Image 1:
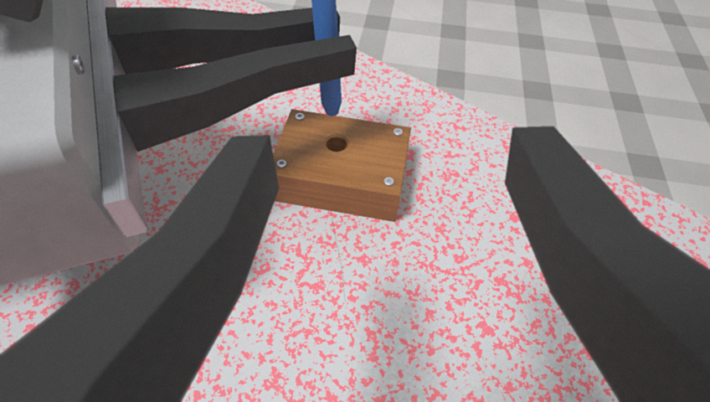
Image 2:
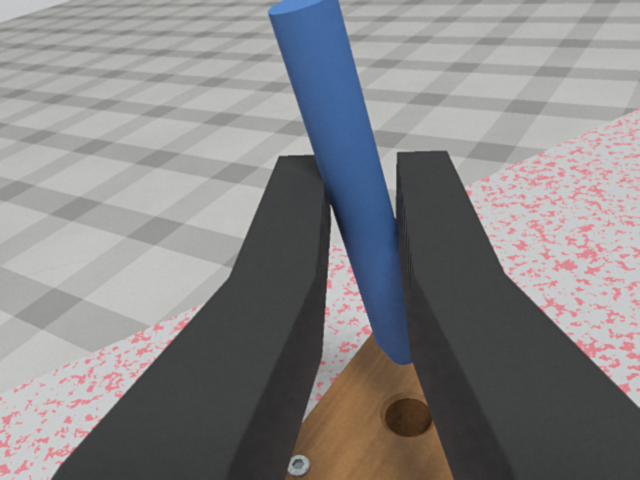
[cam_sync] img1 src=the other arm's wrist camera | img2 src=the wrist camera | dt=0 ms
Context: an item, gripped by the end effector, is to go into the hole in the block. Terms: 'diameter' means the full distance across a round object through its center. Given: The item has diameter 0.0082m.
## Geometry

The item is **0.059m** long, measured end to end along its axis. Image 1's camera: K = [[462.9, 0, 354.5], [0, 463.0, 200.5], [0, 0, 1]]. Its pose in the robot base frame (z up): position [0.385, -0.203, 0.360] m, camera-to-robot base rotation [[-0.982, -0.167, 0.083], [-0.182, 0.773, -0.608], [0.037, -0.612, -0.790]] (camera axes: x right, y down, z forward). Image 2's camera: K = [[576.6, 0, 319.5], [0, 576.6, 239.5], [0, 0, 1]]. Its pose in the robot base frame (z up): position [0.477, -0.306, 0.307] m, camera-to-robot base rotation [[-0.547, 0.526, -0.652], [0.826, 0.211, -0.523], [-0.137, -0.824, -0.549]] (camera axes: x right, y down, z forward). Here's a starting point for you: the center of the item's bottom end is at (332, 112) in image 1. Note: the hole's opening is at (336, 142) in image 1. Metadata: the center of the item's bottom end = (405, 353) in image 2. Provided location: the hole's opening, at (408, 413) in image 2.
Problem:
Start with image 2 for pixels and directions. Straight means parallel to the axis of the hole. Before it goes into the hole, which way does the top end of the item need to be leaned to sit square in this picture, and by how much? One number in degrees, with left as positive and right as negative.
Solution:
-8°
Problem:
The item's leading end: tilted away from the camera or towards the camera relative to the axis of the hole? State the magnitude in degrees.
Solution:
1° away
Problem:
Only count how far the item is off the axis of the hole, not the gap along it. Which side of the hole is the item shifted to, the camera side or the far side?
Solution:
The camera side, 2.0 mm.
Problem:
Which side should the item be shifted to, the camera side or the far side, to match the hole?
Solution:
The far side, 2.0 mm.
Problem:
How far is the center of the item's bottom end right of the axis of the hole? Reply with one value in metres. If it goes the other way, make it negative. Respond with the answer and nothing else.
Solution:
+0.0003
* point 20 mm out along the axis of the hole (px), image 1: (336, 107)
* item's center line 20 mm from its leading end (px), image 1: (328, 66)
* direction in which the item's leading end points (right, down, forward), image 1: [0.03, 0.71, 0.70]
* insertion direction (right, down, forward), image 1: [-0.04, 0.61, 0.79]
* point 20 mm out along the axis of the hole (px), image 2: (402, 336)
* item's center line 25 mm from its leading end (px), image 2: (370, 235)
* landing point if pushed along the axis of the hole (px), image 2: (410, 422)
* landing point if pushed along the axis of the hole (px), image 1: (332, 144)
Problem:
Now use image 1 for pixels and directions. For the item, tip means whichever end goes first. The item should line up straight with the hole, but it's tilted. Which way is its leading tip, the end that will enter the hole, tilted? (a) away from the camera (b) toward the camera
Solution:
b
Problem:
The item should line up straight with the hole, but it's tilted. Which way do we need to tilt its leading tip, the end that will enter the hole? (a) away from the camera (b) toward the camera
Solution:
a
